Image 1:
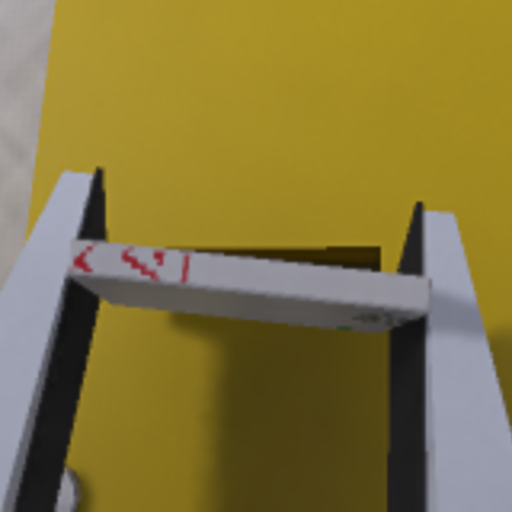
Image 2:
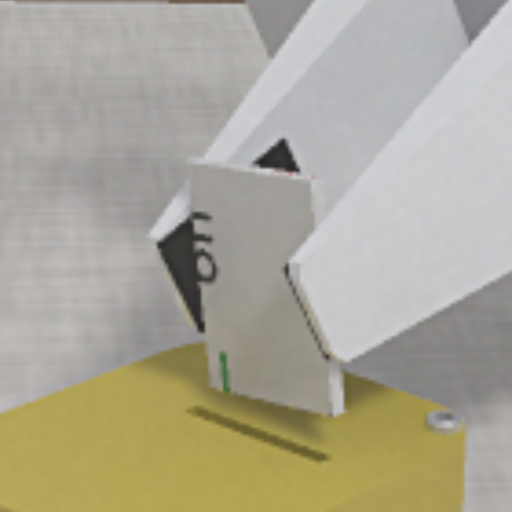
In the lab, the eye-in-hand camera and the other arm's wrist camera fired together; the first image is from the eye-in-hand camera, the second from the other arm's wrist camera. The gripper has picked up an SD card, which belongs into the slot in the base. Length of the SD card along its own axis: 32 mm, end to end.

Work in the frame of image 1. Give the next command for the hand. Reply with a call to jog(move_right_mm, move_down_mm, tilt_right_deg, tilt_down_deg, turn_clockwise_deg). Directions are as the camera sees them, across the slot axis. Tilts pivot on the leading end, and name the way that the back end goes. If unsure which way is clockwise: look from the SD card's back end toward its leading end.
jog(-0.1, -4.0, -9, 0, -5)

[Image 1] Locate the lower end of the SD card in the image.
[246, 306]

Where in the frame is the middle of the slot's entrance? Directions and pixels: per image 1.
[251, 262]

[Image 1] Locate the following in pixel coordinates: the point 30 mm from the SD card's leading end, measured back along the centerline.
[249, 277]

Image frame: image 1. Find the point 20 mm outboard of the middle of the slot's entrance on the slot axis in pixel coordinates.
[216, 236]

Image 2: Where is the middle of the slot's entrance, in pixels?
[256, 433]

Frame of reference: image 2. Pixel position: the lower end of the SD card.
[276, 400]

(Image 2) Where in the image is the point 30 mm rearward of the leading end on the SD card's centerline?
[254, 183]

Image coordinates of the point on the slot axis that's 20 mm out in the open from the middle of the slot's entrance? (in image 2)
[258, 293]

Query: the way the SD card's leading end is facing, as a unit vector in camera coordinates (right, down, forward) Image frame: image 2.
[0.04, 0.96, 0.28]

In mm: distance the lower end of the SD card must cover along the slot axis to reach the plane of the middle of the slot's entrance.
3 mm

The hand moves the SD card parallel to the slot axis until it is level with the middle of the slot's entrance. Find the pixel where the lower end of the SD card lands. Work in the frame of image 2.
[276, 424]

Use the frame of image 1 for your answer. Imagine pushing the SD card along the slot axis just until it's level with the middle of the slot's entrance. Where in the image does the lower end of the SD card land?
[251, 308]

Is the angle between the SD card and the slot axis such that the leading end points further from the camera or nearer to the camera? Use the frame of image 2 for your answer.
nearer
